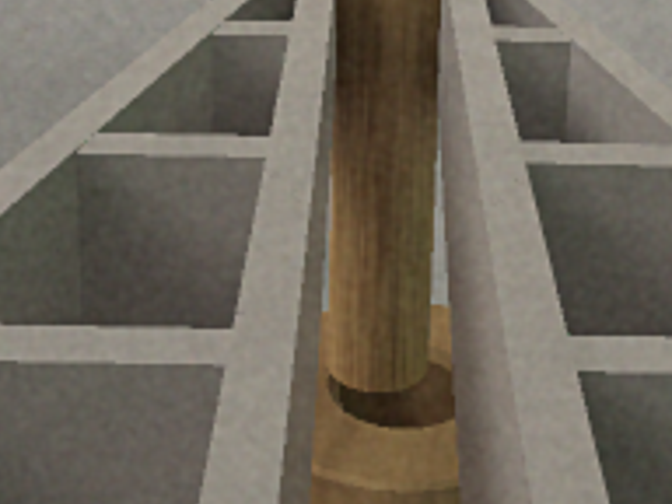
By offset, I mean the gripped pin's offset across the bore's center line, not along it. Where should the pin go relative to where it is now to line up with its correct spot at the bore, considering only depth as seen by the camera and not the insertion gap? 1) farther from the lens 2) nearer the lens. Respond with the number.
1
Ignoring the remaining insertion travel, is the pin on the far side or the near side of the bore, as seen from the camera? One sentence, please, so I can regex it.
It is on the near side.
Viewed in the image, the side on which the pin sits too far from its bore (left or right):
Left
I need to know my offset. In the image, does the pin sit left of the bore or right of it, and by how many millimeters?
Left of it, 1.8 mm
